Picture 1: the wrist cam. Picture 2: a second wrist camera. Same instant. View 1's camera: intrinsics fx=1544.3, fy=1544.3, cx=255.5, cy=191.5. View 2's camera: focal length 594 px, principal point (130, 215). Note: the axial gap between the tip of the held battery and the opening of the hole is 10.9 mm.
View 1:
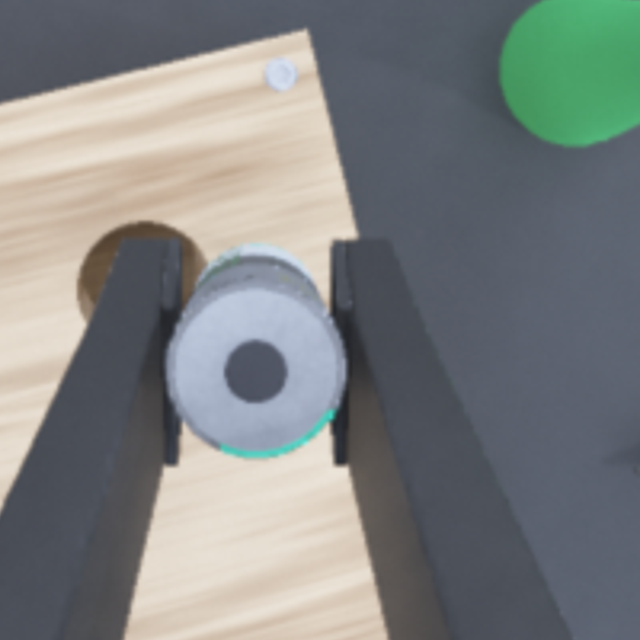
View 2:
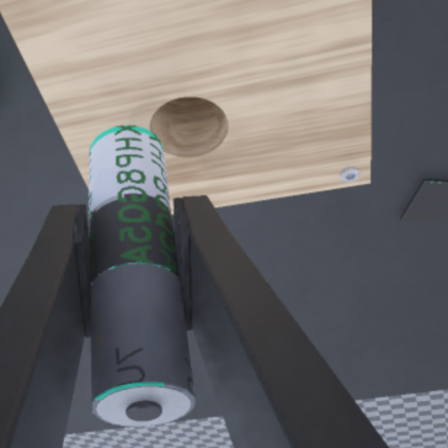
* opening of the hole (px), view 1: (145, 289)
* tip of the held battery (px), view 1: (256, 306)
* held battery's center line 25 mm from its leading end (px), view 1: (256, 326)
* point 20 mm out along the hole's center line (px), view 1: (149, 302)
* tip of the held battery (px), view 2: (126, 152)
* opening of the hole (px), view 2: (188, 128)
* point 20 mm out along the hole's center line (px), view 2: (190, 184)
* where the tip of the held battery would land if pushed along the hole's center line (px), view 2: (128, 123)
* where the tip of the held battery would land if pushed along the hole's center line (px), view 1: (248, 299)

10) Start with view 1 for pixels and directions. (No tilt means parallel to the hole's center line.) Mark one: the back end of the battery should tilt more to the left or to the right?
right

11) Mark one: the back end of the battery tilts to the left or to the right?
left

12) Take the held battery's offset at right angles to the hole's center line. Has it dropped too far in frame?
Yes
